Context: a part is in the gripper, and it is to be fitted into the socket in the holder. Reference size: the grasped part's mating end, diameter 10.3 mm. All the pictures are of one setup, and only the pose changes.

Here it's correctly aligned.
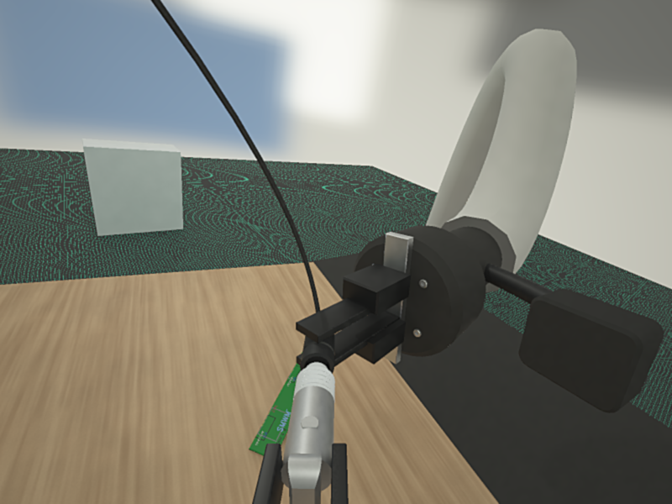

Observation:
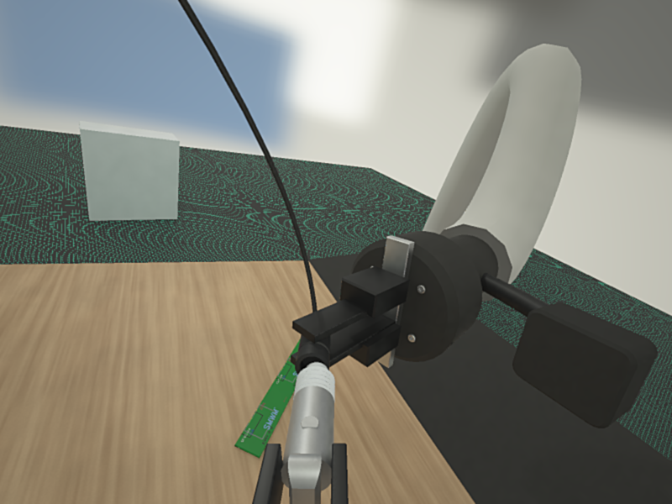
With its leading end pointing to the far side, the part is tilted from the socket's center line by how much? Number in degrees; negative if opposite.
0
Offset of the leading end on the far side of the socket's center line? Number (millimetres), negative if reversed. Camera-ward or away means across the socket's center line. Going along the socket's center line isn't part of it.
0.5
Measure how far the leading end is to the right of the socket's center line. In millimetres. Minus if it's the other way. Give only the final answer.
2.2
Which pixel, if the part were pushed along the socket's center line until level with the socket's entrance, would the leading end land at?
[316, 369]
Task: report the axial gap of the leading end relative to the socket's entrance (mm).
1.8

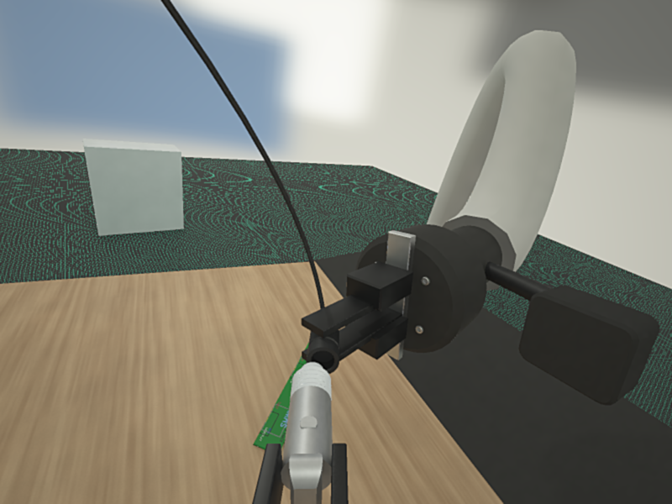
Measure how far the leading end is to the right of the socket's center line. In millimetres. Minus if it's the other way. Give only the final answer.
-4.2
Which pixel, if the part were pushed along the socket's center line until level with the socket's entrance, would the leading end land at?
[313, 361]
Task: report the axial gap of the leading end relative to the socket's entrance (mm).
7.1

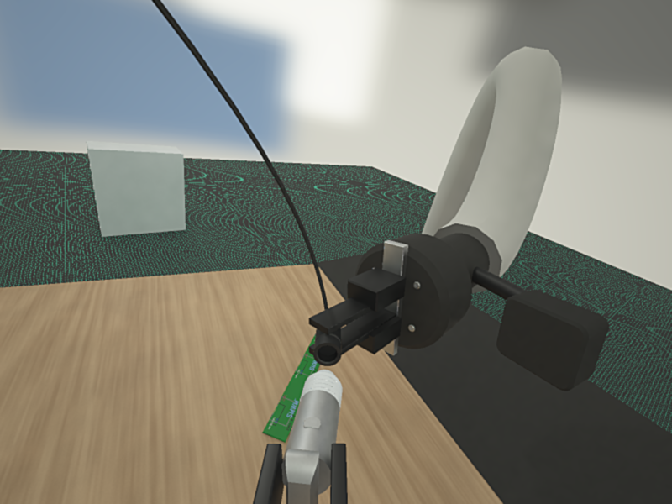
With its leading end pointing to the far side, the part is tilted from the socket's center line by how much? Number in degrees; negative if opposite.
5
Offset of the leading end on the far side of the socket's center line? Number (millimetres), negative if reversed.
-9.4
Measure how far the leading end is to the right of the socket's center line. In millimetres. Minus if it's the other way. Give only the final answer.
-0.4
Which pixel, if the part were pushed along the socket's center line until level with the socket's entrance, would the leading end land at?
[327, 339]
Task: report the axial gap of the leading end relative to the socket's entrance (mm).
29.8

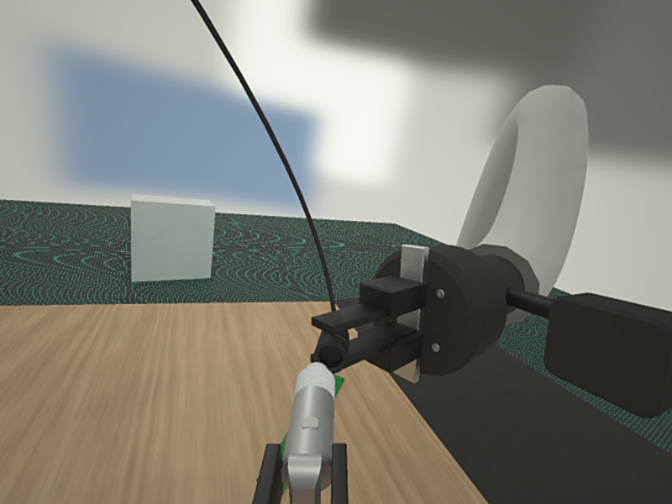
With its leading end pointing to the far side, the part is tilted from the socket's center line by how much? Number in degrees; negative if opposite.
-9
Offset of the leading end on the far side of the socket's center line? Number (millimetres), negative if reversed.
6.0
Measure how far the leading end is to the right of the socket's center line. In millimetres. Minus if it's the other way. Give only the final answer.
-4.4
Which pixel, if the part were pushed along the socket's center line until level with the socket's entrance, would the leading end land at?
[317, 367]
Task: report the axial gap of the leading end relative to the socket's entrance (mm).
3.6

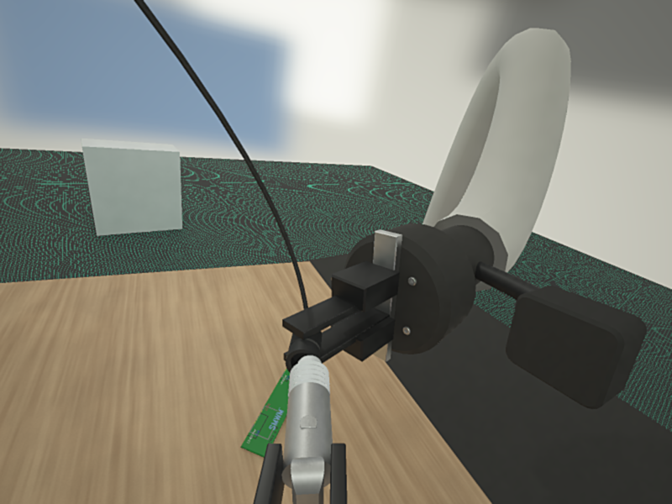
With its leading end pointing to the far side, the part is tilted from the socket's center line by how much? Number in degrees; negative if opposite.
-5
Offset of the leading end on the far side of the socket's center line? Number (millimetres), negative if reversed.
-3.3
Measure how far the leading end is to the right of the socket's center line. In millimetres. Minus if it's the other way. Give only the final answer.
3.2
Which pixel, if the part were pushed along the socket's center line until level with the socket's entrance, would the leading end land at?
[310, 358]
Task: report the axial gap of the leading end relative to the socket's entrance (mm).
3.8

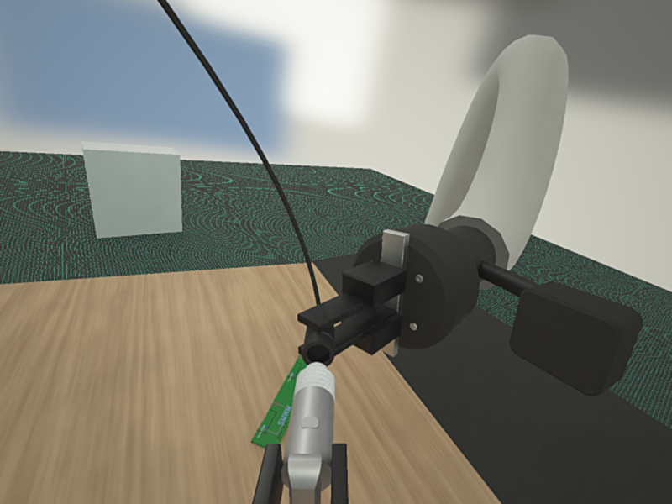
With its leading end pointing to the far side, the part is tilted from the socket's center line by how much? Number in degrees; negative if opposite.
-1
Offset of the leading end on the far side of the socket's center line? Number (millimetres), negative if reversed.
0.1
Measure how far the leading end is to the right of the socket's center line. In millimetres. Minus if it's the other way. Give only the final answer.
0.0
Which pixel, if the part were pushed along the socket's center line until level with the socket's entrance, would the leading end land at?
[318, 355]
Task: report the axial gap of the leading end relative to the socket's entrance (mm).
11.3

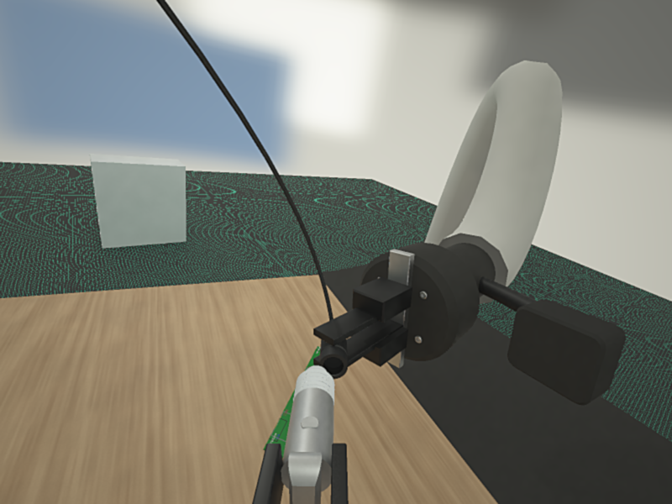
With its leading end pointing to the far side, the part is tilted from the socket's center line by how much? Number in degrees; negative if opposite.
0
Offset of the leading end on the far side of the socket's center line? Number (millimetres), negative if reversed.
-12.2
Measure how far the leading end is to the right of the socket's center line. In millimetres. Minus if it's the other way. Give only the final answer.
-7.8
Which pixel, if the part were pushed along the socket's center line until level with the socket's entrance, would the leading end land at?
[319, 345]
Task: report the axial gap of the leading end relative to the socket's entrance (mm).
22.8
